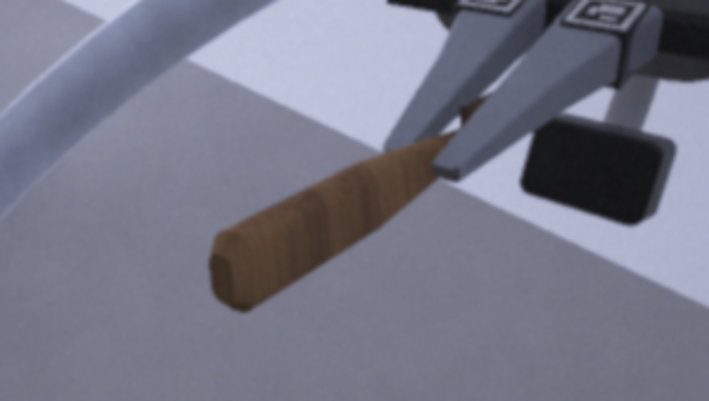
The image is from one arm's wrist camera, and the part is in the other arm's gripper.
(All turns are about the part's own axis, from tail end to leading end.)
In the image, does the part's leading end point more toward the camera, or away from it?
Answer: Toward
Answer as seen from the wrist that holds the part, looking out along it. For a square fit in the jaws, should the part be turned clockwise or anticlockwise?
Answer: Anticlockwise
